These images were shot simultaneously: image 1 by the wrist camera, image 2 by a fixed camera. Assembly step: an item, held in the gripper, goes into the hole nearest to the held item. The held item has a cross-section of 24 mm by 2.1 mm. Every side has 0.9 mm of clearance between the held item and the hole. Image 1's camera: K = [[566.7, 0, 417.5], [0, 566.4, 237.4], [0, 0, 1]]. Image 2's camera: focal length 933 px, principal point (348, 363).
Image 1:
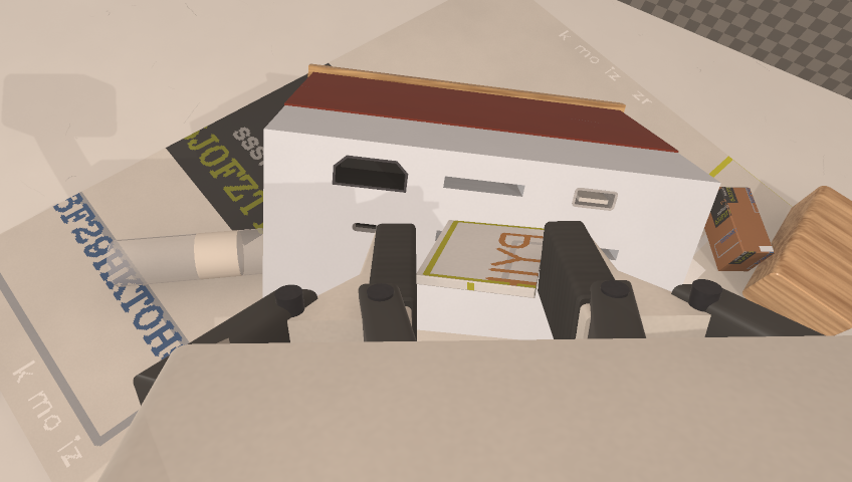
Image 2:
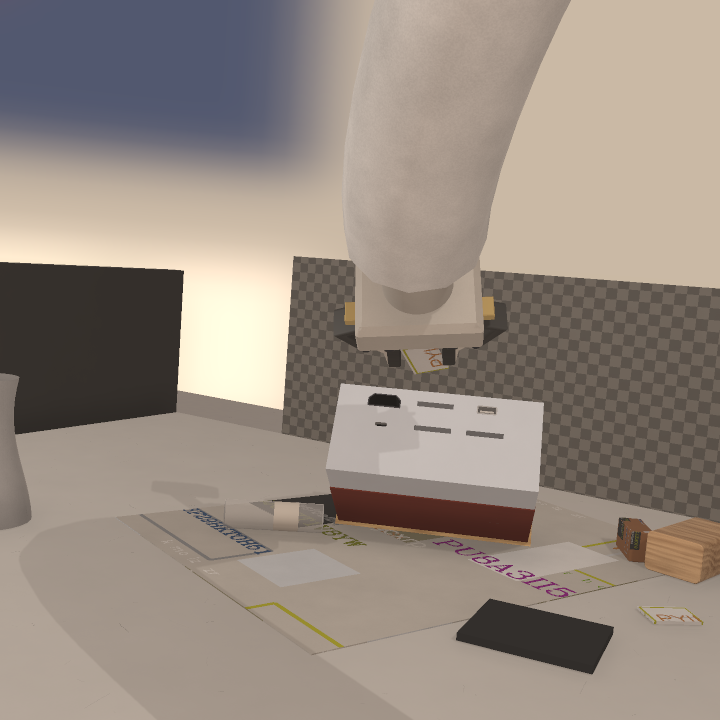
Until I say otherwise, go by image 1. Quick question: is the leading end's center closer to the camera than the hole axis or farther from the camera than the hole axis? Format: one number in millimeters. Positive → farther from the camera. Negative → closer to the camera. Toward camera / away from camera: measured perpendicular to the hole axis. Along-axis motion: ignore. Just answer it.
-5.2
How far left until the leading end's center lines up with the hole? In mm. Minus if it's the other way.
-0.3
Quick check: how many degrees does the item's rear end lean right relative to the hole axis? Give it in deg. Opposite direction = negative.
-14
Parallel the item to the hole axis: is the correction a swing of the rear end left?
No
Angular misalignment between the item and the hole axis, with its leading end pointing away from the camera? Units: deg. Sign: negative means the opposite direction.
+8
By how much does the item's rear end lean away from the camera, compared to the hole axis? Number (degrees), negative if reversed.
-8
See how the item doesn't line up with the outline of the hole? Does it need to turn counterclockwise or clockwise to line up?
clockwise
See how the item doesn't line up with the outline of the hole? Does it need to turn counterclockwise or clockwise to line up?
clockwise
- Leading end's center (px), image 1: (496, 227)
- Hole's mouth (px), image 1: (484, 186)
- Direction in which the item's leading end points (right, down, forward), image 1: [0.26, -0.38, 0.89]
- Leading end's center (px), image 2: (431, 370)
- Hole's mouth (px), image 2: (435, 405)
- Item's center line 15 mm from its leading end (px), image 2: (425, 358)
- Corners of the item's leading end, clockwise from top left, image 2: (414, 371), (449, 365), (449, 368), (414, 374)
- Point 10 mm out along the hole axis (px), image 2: (435, 398)
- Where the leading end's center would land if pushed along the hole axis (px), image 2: (432, 399)
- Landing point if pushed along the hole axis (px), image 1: (478, 172)
